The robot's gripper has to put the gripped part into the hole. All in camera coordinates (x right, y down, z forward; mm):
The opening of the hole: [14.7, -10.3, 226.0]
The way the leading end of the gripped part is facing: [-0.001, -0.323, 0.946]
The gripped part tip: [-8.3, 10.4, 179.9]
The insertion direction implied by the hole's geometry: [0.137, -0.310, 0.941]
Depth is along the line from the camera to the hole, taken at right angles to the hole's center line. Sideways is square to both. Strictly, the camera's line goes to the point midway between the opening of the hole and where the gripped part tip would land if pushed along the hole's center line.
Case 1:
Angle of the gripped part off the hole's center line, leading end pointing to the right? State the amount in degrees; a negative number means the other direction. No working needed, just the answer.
-8

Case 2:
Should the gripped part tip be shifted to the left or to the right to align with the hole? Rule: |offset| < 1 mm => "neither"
Right

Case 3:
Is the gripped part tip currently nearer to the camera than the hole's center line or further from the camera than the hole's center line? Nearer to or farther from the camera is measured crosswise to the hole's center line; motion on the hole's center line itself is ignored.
Further
